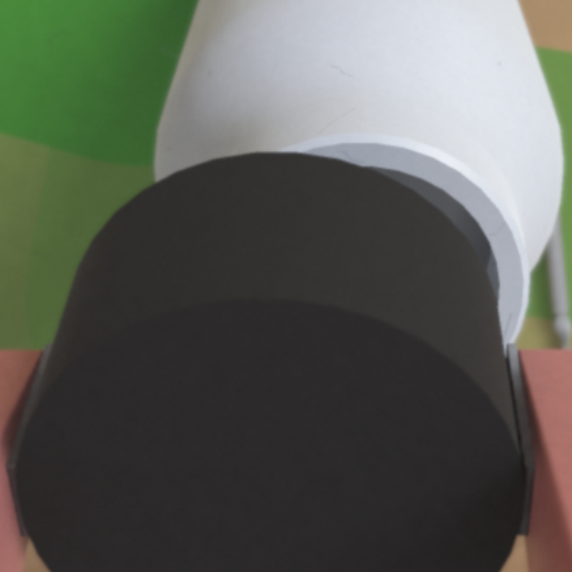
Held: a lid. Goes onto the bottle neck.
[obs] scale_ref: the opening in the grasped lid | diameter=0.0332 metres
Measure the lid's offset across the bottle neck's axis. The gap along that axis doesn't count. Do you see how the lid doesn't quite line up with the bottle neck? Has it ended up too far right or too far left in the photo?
It's ended up too far left.
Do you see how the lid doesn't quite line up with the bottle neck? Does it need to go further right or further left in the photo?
It needs to go further right.
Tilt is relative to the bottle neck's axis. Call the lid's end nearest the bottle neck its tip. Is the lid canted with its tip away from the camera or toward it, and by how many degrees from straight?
Tip toward the camera, 4°
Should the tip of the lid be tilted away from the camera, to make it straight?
Yes
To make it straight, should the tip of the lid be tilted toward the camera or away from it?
The tip should be tilted 4° away from the camera.
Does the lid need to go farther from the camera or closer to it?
Farther from the camera, by 1.8 mm.
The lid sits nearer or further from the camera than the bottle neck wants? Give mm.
Nearer, 1.8 mm.
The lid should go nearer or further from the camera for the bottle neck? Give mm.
Further, 1.8 mm.
